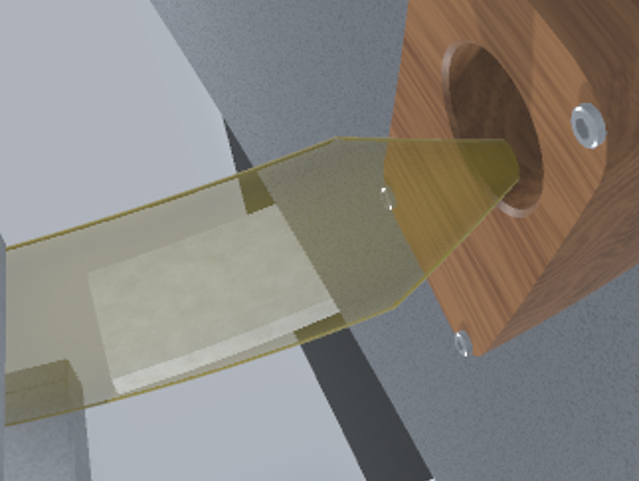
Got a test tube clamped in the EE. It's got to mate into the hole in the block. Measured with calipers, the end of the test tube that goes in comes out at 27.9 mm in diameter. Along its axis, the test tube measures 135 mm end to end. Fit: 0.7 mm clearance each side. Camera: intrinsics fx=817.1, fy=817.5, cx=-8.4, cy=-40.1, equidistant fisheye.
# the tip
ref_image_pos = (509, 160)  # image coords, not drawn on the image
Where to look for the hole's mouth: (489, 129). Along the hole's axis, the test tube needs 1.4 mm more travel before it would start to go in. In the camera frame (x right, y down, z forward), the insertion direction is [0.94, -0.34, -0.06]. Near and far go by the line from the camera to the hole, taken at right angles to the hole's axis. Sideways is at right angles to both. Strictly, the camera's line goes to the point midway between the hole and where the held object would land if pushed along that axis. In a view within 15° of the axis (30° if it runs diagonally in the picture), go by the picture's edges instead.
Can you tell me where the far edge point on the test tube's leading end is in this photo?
(502, 163)
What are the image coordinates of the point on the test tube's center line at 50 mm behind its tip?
(208, 279)
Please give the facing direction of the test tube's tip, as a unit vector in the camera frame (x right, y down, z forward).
[0.93, -0.34, -0.15]
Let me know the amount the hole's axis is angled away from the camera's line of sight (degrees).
65.3°
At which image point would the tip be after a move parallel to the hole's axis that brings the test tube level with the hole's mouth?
(516, 157)
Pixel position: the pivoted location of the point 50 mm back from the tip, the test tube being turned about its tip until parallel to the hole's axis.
(212, 293)
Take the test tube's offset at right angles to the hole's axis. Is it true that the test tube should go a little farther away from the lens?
Yes
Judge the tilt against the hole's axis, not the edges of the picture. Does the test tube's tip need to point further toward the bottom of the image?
No
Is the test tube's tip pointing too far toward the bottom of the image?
Yes
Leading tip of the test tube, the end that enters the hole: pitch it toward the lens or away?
Away
